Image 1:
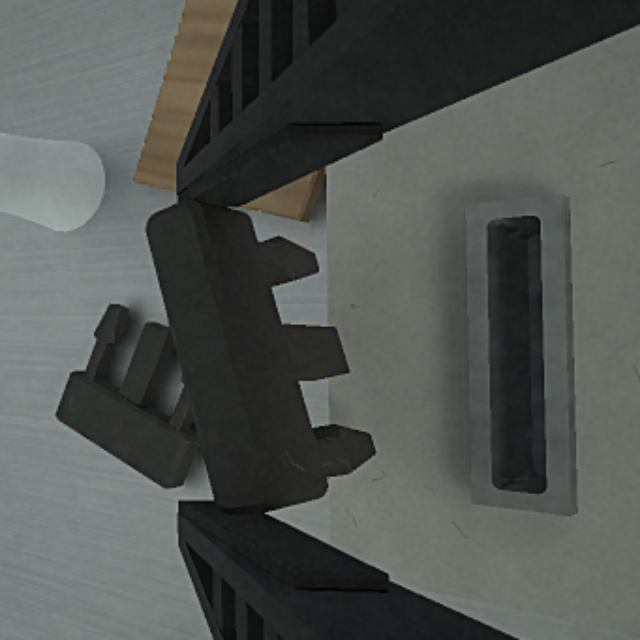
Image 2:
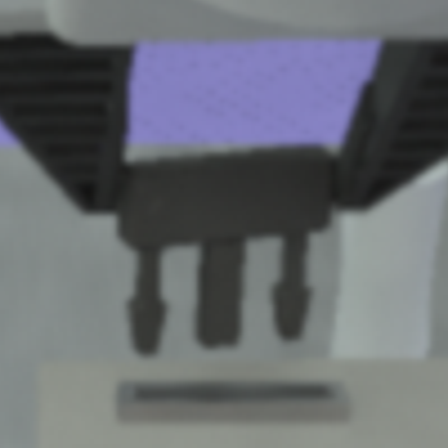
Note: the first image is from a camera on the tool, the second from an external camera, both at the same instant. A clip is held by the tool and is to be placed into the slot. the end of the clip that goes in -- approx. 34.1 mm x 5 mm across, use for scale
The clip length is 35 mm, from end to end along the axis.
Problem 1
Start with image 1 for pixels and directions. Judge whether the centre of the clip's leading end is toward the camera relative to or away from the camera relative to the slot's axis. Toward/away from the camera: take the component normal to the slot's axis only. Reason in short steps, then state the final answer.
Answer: Image 1: leading end at (327, 354), slot at (515, 353)
Image 2: leading end at (217, 343), slot at (231, 392)
Let g be the gap along the axis, d the offset away from image 1's camera, and s the offset downward in image 1
s ≈ 0.4 mm
In image 1 it looks 22.0 mm out along the axis: 0.21 g + 0.98 d - 0.01 s = 22.0
In image 2 it looks 8.7 mm out along the axis: 0.92 g + 0.38 d - 0.05 s = 8.7
Solving: g = 0.2 mm, d = 22.4 mm
=> Away
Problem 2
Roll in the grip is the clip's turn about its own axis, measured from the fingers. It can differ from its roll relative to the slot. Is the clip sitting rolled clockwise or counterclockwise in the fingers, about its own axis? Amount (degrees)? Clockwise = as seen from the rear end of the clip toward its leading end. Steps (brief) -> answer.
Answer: Across its leading end, its midline runs from (297, 256) to (358, 458)
Square in the fingers, that would run from (325, 250) to (328, 459)
So it's rolled about 15° counterclockwise
=> 15 degrees counterclockwise
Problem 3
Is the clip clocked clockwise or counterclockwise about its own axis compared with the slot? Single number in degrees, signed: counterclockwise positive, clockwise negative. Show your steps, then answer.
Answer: Across its leading end, its midline runs from (297, 256) to (358, 458)
Matched to the slot, that would run from (325, 250) to (328, 459)
So it's rolled about 15° counterclockwise
=> 15
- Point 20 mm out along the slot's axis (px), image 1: (467, 352)
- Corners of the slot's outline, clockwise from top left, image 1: (486, 219), (540, 214), (547, 495), (491, 488)
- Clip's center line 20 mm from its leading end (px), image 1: (263, 353)
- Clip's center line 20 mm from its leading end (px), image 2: (223, 239)
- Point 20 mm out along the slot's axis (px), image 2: (238, 283)
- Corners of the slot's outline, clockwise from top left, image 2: (129, 386), (331, 386), (336, 398), (131, 399)
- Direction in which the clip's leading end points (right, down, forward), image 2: [0.04, 0.90, 0.44]
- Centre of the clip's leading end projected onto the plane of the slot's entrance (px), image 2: (217, 344)
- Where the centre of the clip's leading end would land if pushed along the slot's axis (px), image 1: (327, 354)
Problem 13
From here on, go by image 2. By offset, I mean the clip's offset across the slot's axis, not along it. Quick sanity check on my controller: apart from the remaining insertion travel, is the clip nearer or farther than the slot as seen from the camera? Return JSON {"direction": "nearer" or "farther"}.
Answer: {"direction": "farther"}
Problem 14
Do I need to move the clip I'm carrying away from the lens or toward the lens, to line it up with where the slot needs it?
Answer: I need to move it toward the lens.
